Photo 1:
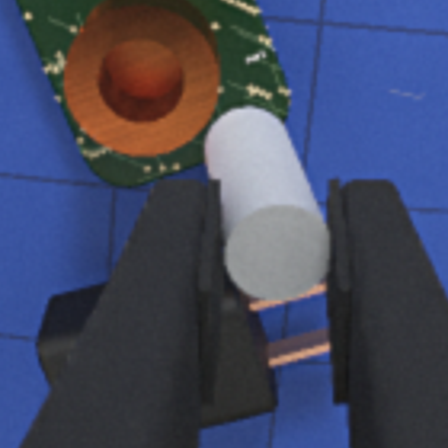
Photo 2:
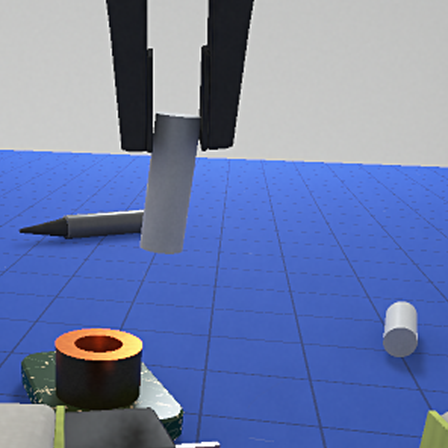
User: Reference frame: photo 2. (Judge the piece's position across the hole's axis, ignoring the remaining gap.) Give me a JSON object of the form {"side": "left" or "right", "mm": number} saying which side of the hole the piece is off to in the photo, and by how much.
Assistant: {"side": "right", "mm": 16.5}
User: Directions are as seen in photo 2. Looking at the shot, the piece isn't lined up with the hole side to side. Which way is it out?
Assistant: Right
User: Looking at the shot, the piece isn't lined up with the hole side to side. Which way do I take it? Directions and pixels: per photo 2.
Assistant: Left
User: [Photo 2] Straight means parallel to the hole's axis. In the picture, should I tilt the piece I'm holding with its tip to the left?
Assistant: No
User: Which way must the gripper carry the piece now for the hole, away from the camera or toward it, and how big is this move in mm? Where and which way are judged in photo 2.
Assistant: Away from the camera, 1.9 mm.
